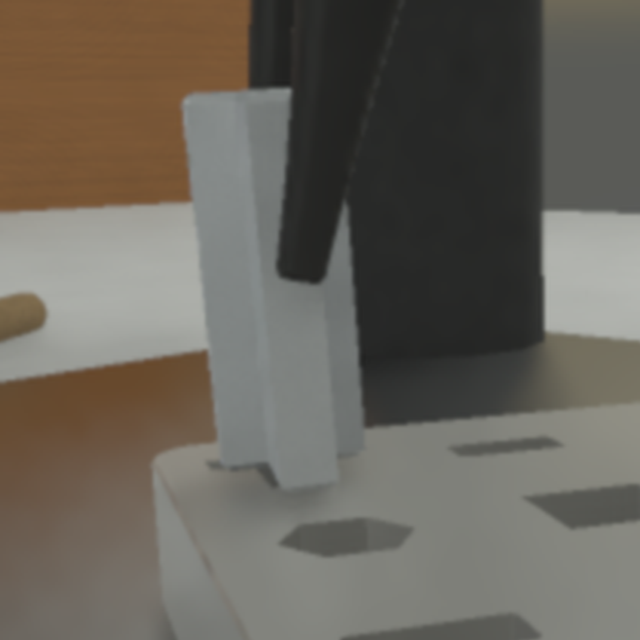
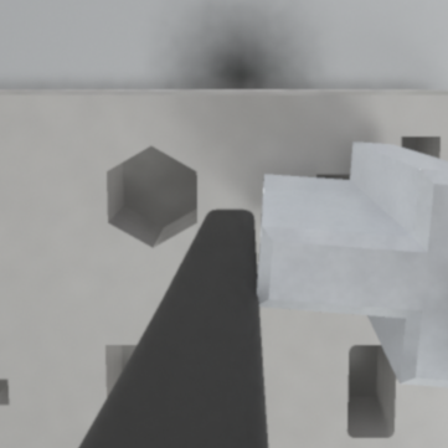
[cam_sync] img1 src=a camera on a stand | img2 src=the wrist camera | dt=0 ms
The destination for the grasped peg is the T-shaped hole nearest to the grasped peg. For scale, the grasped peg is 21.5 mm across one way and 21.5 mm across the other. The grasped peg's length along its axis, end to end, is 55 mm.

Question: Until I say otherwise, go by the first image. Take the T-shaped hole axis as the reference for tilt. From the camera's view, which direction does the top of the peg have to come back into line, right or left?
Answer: Right
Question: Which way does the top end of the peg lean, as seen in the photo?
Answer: Left
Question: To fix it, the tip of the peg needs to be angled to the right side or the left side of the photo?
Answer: It needs to be angled to the left side.
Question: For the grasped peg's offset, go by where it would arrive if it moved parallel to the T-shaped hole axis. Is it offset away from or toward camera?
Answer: Toward
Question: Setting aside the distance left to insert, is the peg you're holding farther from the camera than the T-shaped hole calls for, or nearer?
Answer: Nearer
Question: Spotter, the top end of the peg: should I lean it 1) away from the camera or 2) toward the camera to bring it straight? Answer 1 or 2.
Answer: 1
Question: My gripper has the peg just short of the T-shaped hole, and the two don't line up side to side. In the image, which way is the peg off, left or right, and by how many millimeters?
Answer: Right, 2.2 mm
